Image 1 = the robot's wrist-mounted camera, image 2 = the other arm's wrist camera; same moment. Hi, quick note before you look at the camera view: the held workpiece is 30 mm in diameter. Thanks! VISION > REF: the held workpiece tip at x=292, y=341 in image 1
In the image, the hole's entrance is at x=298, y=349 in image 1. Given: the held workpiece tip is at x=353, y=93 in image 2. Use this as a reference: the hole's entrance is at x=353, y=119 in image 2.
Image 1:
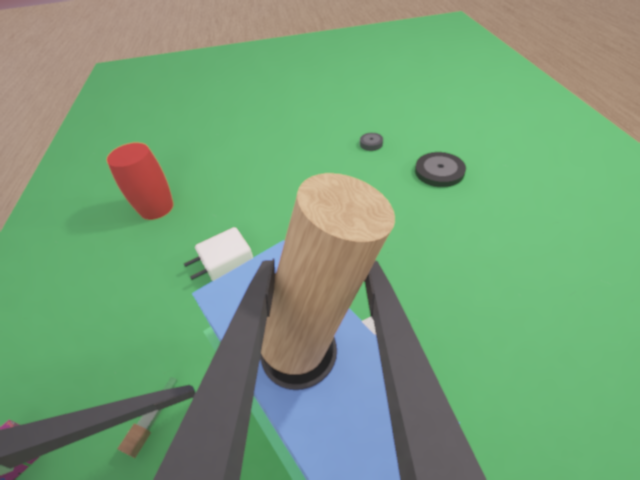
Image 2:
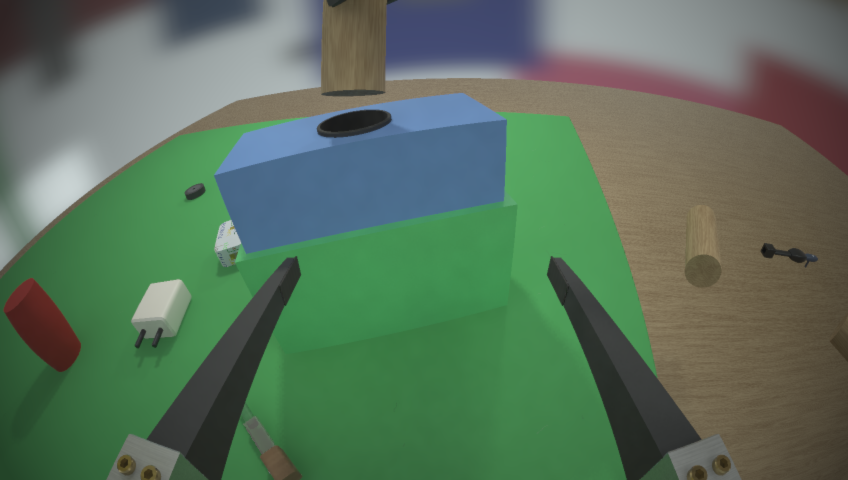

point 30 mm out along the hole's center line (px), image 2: x=344, y=59
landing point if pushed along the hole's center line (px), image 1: x=296, y=355
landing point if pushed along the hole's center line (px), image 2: x=357, y=120
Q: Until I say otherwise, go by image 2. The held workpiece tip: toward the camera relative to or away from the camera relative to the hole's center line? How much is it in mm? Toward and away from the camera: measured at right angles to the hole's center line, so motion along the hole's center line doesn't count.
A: toward, 2.5 mm
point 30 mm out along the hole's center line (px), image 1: x=289, y=316
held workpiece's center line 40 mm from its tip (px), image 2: x=354, y=13
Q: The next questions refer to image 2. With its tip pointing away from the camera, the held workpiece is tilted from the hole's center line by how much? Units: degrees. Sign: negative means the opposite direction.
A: -17
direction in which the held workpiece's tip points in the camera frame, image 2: [-0.01, 0.95, 0.32]
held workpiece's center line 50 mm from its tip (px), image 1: x=321, y=269
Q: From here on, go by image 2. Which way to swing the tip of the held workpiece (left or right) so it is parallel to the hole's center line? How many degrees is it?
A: right, 9°
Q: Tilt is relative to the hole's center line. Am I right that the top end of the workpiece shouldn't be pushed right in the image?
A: Yes
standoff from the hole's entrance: 13.7 mm
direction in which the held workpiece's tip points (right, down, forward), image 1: [-0.25, 0.69, 0.68]
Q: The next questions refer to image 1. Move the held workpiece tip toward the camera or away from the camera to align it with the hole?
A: away
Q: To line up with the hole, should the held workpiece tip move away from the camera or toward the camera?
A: away
